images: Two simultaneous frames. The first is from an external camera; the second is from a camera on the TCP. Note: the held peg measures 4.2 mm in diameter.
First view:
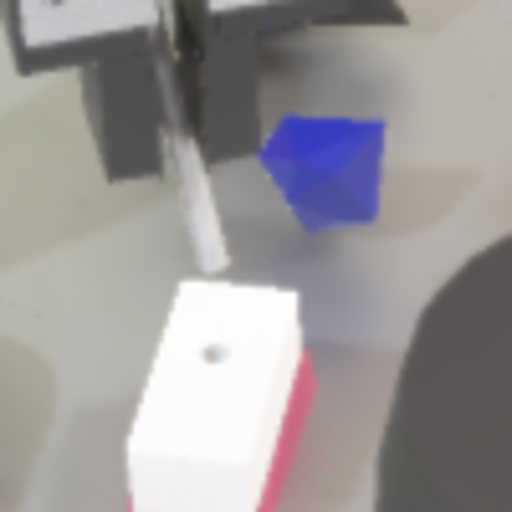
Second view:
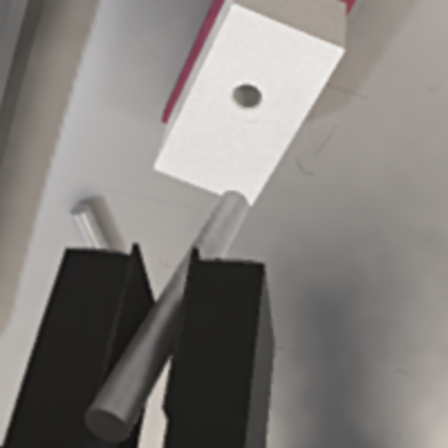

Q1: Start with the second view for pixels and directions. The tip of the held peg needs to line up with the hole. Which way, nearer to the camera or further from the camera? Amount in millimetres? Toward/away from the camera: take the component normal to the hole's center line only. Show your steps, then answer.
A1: The second view: tip at [233, 203], hole at [247, 97]
The first view: tip at [214, 265], hole at [215, 352]
Let g be the gap along the axis, d the offset away from the second view's camera, and s the offset to the right in the second view
s ≈ 0.8 mm
In the second view it looks 14.6 mm out along the axis: 0.62 g + 0.79 d = 14.6
In the first view it looks 12.2 mm out along the axis: 0.72 g - 0.69 d - 0.02 s = 12.2
Solving: g = 19.8 mm, d = 2.9 mm
Answer: 2.9 mm nearer

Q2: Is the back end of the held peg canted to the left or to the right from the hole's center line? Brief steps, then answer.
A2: Tip at [233, 203]
30 mm back along its center line: [160, 333]
If it were straight, that would be at [201, 390]
The difference has a component of 49.5 px to the left
At about 9.64 px/mm, that's 49.5 / 9.64 = 5.1 mm
Its back end leans asin(5.1 / 30) = 10° that way, so its tip points to the right
Answer: left

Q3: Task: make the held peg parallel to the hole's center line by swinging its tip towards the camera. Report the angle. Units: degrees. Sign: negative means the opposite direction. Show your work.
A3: If it were straight, the held peg would be seen about 46° from end-on
It's seen about 32° from end-on
Its back end leans 46 - 32 = 14° nearer to the camera, so its tip points further from the camera
Answer: 14
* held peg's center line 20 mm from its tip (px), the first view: [180, 140]
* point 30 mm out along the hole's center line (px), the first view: [203, 197]
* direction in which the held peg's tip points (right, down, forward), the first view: [0.25, 0.87, 0.43]
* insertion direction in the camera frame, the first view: [0.08, 0.74, 0.66]
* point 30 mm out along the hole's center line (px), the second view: [219, 243]
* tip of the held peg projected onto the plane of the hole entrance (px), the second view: [249, 113]
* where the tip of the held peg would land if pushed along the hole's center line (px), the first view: [221, 366]
